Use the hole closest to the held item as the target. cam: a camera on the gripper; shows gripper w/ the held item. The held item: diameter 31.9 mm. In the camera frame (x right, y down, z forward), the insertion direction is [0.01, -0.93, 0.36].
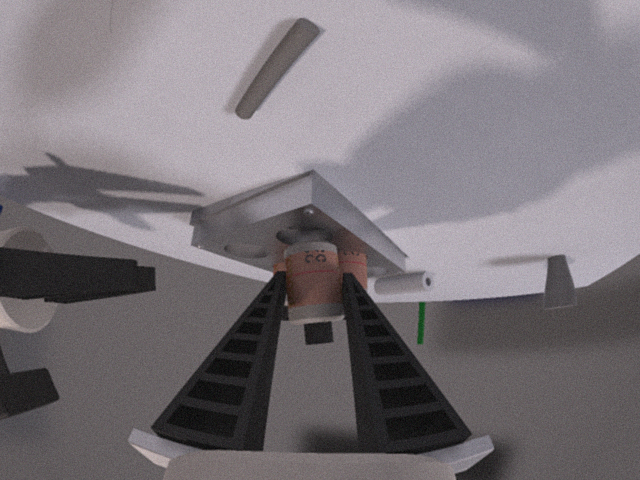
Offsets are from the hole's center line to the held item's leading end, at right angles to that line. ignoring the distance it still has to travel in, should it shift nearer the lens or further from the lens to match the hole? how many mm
nearer the lens, 6 mm
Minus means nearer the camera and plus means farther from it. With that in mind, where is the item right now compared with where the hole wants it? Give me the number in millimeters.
+6 mm
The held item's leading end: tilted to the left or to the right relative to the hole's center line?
left
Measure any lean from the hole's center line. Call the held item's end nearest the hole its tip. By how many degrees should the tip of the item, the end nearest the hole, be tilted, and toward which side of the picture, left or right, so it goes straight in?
7° to the right
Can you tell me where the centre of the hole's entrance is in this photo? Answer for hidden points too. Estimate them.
(304, 237)
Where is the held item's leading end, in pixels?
(309, 248)
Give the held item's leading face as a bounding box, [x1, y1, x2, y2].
[287, 239, 332, 255]
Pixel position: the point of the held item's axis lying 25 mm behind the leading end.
(314, 288)
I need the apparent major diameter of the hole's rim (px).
57 px
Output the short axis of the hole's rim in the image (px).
21 px
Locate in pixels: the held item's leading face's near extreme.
(310, 240)
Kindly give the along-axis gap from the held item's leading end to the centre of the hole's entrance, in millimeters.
5 mm
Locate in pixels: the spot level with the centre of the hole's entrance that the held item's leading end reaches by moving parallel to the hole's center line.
(310, 241)
